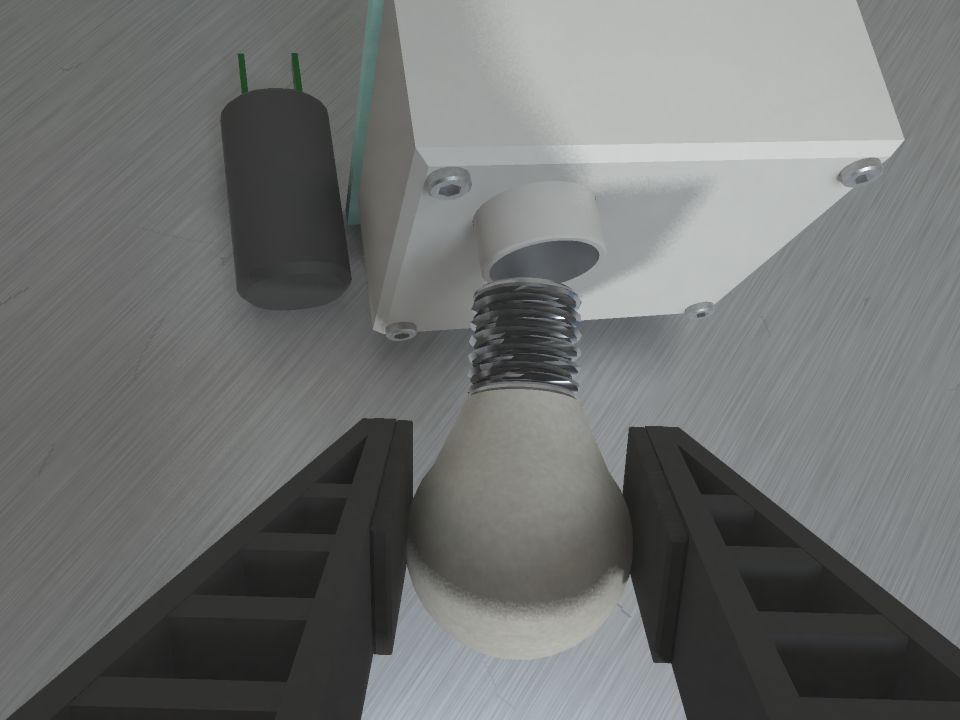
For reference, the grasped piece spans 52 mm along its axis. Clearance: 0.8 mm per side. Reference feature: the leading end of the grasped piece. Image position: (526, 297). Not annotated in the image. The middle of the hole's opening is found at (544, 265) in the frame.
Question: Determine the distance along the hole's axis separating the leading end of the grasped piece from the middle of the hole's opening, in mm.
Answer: 8.5

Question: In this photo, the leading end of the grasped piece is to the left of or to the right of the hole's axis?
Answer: Left

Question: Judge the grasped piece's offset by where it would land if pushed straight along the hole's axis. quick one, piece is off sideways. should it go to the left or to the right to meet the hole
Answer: to the right

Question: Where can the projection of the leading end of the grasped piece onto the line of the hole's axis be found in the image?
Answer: (553, 313)

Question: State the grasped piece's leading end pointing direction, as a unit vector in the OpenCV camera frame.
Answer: [0.05, -0.95, 0.30]

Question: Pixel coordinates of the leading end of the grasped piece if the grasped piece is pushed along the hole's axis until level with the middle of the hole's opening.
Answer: (517, 247)

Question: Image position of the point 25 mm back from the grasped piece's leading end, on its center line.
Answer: (521, 458)

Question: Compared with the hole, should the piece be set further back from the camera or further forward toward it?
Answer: Further back

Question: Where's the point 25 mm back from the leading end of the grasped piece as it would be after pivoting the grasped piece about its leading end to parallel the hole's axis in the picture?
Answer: (555, 456)

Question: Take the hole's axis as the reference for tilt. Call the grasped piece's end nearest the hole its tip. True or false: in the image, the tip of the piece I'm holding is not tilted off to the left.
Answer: True

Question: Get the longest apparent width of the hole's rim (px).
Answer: 112

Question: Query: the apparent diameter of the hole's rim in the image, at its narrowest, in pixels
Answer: 44
